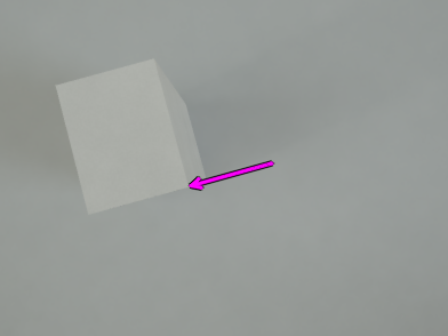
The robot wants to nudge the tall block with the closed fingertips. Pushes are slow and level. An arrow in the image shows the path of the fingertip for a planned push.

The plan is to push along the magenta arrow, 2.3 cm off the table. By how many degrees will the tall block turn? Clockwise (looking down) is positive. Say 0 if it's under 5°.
16
